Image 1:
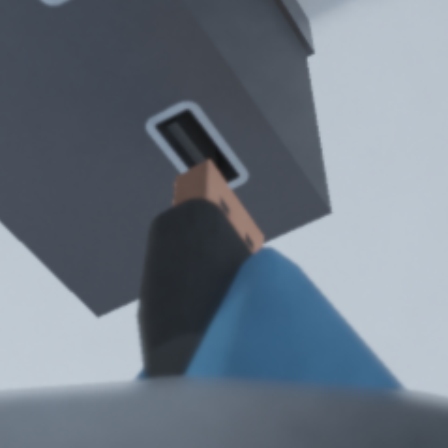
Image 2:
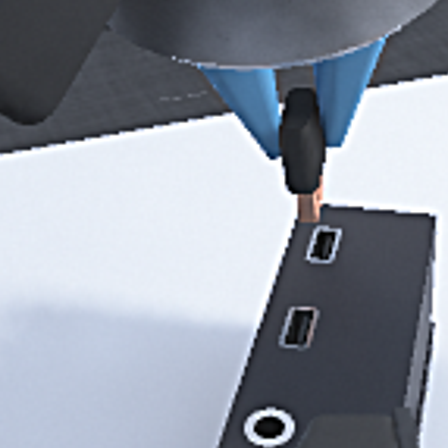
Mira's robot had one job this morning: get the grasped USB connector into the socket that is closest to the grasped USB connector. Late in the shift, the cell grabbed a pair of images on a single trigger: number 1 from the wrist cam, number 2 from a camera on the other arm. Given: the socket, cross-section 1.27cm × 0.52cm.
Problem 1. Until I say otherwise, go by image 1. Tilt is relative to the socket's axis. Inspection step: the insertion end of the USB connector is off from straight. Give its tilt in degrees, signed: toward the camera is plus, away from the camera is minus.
-10°

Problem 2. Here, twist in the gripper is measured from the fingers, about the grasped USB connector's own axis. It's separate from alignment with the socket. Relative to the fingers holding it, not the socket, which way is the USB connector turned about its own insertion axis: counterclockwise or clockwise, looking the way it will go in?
Clockwise

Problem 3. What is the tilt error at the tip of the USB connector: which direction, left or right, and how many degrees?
Right, 2°

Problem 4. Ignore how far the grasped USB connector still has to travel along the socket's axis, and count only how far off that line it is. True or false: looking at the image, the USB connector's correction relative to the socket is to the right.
False

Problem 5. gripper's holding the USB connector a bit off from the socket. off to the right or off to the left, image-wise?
to the right

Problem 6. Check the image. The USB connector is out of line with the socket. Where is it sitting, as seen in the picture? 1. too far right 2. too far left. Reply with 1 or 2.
1

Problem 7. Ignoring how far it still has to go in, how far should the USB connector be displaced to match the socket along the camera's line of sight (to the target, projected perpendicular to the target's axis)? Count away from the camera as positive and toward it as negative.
+1.5 mm

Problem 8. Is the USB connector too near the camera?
Yes

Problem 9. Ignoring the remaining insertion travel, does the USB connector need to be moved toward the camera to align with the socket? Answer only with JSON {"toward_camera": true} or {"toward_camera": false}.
{"toward_camera": false}
